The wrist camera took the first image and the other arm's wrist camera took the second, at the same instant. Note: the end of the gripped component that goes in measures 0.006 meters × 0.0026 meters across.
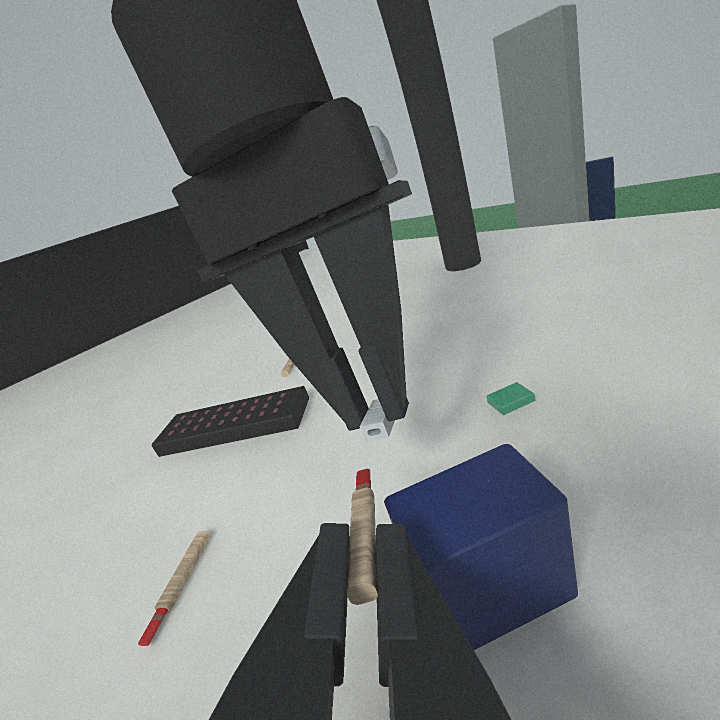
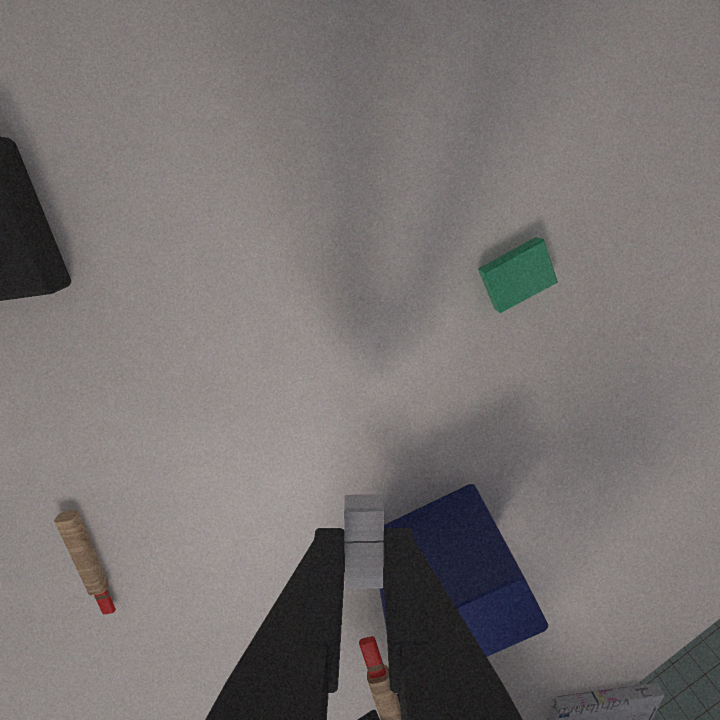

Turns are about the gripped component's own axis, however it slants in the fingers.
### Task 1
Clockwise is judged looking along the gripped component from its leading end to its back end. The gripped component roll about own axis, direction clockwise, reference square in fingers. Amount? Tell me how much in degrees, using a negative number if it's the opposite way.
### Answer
20
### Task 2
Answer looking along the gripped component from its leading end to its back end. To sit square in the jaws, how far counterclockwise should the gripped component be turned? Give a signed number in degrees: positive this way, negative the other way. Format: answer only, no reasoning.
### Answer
20
